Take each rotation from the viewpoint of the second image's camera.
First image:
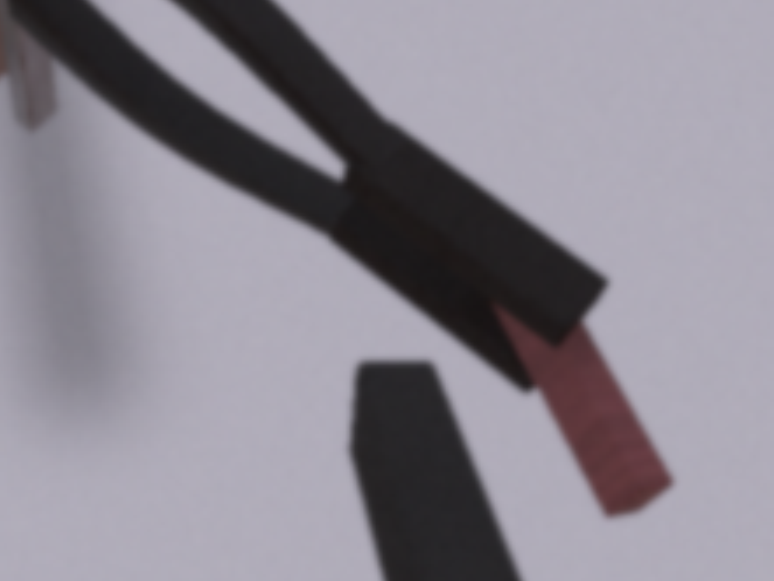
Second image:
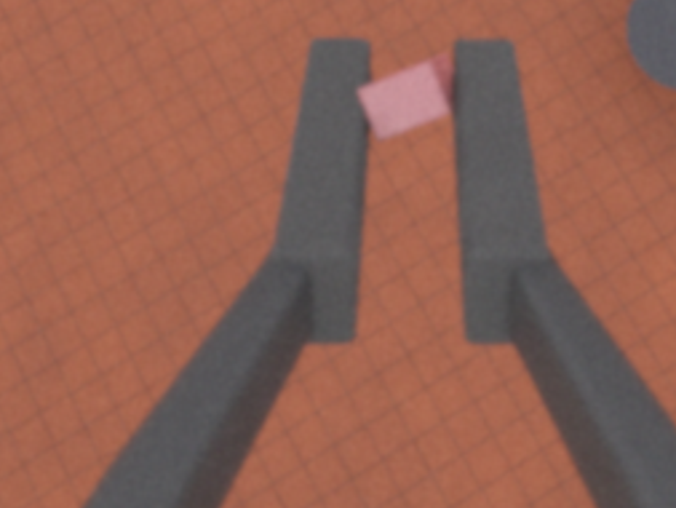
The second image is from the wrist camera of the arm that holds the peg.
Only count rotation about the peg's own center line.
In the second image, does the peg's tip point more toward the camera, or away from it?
Away

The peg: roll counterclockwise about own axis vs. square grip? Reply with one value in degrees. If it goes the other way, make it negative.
22
